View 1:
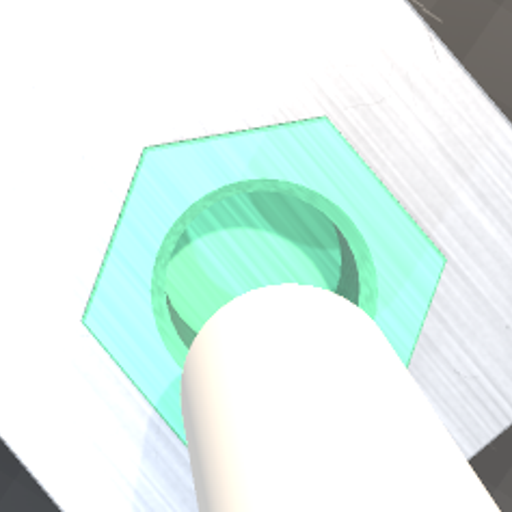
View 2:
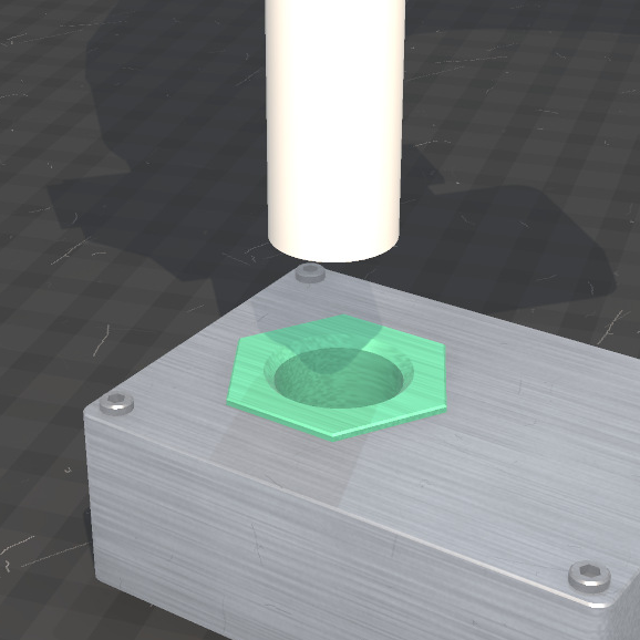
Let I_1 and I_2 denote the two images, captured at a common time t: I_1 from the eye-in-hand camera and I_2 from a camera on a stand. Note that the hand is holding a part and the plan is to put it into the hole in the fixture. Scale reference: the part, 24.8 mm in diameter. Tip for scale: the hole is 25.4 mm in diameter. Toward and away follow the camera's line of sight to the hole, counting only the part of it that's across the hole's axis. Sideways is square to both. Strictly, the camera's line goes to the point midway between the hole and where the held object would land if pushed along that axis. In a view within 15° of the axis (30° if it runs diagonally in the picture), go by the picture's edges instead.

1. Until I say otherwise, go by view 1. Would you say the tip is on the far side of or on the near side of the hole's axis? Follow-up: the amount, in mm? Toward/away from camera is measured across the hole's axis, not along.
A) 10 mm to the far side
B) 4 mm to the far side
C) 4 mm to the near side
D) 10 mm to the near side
B

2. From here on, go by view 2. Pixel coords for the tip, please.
[333, 234]

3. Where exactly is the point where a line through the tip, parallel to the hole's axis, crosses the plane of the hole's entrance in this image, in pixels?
[332, 359]

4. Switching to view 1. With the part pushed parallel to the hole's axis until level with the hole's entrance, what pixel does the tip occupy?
[263, 326]

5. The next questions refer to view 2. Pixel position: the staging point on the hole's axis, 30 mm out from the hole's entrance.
[339, 230]

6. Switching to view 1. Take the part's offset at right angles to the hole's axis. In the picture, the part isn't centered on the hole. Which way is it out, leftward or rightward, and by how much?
Leftward, 2 mm

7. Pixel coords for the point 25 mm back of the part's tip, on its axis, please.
[324, 479]

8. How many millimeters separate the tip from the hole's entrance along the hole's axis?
27 mm

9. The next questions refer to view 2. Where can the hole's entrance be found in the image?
[338, 370]

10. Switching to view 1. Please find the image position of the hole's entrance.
[264, 291]

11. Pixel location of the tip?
[290, 394]

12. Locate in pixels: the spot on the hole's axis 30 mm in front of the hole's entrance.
[294, 362]

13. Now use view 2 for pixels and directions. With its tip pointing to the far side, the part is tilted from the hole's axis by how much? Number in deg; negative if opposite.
0
